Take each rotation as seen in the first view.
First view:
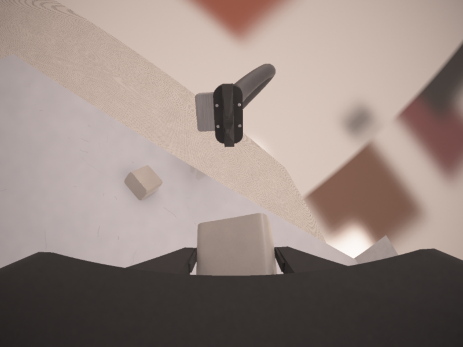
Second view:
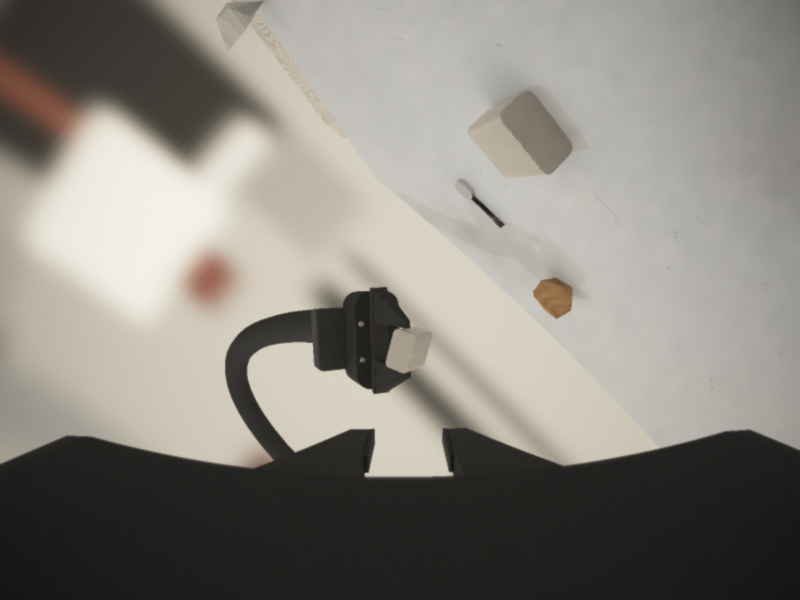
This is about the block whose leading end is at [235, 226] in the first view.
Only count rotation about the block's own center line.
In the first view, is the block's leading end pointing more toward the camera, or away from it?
Away
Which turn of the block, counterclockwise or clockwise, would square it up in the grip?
Clockwise
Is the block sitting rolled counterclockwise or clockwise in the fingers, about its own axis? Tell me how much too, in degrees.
16.4° counterclockwise
